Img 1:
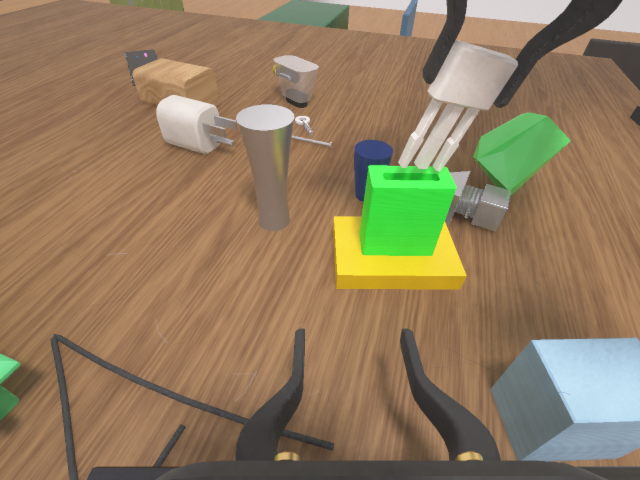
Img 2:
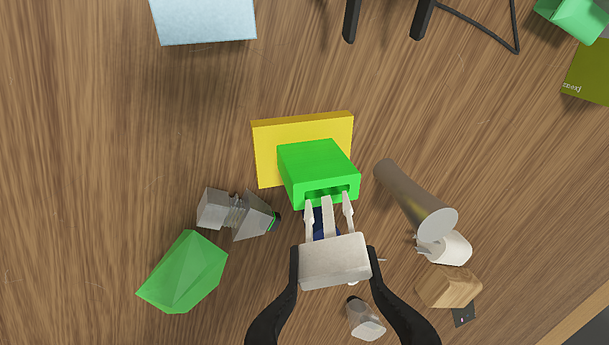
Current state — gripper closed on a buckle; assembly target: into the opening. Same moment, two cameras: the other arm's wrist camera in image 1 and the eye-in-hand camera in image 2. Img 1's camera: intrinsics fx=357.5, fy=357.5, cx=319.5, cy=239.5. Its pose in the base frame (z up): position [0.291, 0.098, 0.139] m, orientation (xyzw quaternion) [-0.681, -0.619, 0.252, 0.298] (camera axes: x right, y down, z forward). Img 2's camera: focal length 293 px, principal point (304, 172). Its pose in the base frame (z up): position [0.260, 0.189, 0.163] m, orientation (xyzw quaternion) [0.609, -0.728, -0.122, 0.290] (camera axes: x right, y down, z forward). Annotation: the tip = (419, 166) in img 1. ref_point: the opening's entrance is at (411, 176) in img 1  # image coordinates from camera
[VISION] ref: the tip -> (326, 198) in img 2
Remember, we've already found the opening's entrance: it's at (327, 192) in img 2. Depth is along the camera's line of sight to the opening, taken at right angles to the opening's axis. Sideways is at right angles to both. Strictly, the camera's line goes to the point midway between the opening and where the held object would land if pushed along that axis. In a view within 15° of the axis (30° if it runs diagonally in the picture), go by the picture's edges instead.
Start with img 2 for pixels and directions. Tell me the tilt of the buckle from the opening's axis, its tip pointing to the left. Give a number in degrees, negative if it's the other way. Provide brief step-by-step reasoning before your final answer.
Tip at (326, 198)
30 mm back along its center line: (331, 244)
If it were straight, that would be at (350, 242)
The difference has a component of 18.0 px to the left
At about 2.44 px/mm, that's 18.0 / 2.44 = 7.4 mm
Its rear end leans asin(7.4 / 30) = 14° that way, so its tip points to the right
Answer: -14
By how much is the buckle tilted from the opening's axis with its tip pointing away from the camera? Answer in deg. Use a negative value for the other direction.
7
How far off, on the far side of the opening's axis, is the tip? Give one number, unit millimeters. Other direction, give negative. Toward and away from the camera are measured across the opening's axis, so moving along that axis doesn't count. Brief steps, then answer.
Img 2: tip at (326, 198), opening at (327, 192)
Img 1: tip at (419, 166), opening at (411, 176)
Let g be the gap along the axis, d the offset away from img 2's camera, and s the offset to the right in img 2
s ≈ -1.9 mm
In img 2 it looks 2.5 mm out along the axis: 0.67 g + 0.74 d + 0.01 s = 2.5
In img 1 it looks 2.5 mm across the axis (right is positive): -0.69 d - 0.72 s = 2.5
Solving: g = 5.6 mm, d = -1.6 mm
Answer: -1.6
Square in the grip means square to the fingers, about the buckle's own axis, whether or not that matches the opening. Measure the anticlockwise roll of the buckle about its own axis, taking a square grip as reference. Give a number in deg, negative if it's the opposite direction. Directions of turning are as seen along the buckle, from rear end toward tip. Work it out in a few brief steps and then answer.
Across its tip, its midline runs from (306, 203) to (347, 193)
Square in the fingers, that would run from (305, 198) to (347, 198)
So it's rolled about 17° anticlockwise
Answer: 17
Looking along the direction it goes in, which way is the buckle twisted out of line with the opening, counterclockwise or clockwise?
It's twisted 17° counterclockwise out of line.
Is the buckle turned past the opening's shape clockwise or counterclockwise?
counterclockwise
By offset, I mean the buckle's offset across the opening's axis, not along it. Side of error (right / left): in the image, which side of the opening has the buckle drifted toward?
Left
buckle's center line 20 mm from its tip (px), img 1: (444, 124)
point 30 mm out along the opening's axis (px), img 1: (427, 109)
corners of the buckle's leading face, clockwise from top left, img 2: (305, 200), (346, 190), (347, 196), (307, 206)
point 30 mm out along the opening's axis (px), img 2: (350, 232)
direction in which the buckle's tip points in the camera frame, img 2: [0.00, -0.55, 0.84]
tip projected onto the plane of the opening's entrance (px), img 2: (322, 191)
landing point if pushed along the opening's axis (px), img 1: (417, 177)
